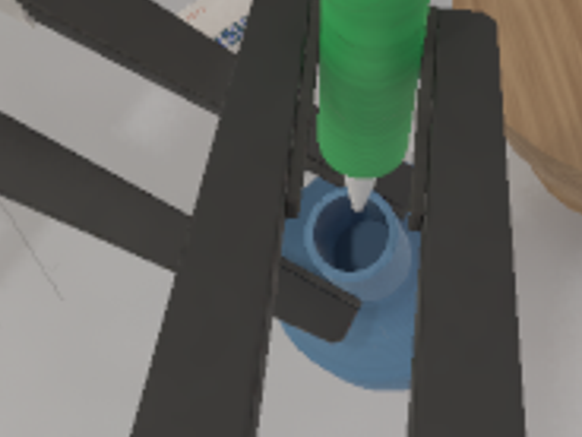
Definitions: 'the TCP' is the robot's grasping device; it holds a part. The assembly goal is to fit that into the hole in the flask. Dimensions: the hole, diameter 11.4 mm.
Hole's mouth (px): (350, 233)
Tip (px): (358, 206)
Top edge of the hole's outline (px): (350, 194)
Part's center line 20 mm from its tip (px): (363, 138)
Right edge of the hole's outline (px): (388, 231)
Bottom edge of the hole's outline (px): (350, 272)
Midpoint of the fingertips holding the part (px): (374, 9)
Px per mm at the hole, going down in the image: 6.8
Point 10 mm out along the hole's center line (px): (340, 219)
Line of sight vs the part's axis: 24°
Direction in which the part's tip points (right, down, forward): [-0.03, 0.58, 0.81]
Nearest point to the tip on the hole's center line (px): (331, 206)
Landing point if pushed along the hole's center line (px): (375, 232)
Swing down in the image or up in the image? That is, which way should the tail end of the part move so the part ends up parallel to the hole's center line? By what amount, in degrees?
12° down
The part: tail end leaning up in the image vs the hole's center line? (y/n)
Yes
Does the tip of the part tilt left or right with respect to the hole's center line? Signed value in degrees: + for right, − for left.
-10
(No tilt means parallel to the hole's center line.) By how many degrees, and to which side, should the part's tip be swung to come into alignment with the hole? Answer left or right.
10 degrees, right
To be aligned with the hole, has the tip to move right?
No
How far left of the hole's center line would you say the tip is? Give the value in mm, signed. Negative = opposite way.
-3.6
